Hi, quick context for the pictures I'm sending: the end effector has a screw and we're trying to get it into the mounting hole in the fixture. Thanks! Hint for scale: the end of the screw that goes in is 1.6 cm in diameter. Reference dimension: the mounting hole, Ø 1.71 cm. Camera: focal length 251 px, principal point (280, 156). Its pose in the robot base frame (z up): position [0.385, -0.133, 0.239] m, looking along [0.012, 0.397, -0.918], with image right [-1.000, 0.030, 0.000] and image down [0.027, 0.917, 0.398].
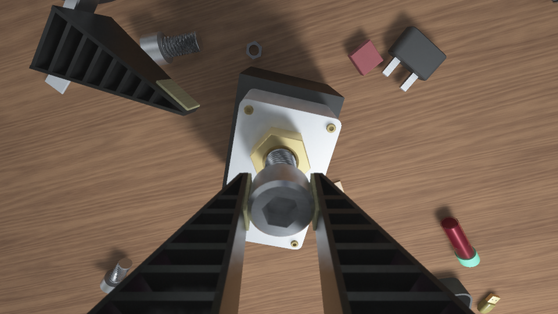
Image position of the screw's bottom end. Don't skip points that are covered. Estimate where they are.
(280, 162)
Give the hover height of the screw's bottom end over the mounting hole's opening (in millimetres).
1.4 mm
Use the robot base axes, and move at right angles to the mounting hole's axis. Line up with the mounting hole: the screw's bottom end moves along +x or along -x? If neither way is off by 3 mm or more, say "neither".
neither
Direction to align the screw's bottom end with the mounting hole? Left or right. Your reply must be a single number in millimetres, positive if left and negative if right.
-0.1
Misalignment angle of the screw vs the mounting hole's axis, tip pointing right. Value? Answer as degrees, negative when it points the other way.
0
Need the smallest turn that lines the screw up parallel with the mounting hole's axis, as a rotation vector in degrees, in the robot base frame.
[-1, 0, 0]
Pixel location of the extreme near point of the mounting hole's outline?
(280, 147)
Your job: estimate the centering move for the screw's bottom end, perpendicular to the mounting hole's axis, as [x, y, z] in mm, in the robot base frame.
[-0.1, 0.9, 0.0]
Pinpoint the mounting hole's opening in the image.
(280, 162)
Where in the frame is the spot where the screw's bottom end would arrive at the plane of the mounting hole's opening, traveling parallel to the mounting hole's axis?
(280, 160)
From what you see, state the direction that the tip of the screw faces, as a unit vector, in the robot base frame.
[0.01, 0.01, -1.00]
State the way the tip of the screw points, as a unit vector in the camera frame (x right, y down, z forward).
[-0.01, -0.39, 0.92]
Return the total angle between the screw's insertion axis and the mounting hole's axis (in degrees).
1°
